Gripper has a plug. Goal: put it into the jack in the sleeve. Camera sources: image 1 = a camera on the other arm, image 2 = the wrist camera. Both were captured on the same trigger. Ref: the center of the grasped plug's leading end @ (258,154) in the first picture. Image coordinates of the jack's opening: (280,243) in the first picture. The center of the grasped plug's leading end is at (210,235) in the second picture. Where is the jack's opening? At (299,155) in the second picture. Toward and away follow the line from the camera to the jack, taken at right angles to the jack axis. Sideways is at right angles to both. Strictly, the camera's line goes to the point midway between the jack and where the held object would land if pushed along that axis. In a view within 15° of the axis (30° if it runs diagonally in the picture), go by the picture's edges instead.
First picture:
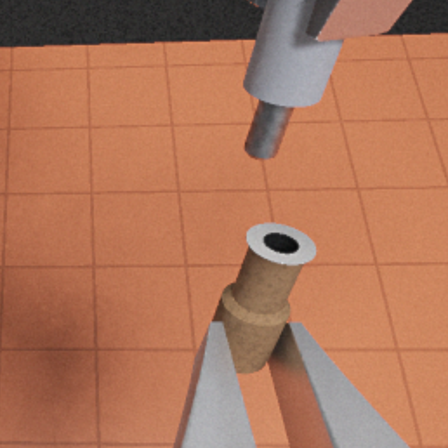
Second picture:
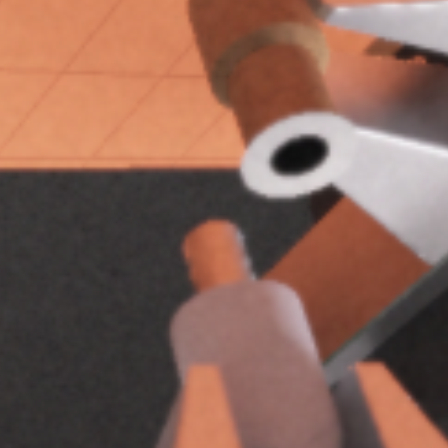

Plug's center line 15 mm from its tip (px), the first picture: (290,63)
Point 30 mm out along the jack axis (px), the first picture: (358,60)
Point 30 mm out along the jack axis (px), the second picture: (381,389)
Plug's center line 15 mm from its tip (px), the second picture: (244,355)
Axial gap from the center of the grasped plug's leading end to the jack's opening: 10.4 mm
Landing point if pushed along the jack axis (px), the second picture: (189,161)
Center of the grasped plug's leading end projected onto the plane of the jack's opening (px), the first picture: (240,207)
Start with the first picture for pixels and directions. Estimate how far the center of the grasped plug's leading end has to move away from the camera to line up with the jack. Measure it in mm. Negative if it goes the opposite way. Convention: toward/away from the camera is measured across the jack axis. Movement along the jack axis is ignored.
-7.3
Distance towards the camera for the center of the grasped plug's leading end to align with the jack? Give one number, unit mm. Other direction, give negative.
7.3
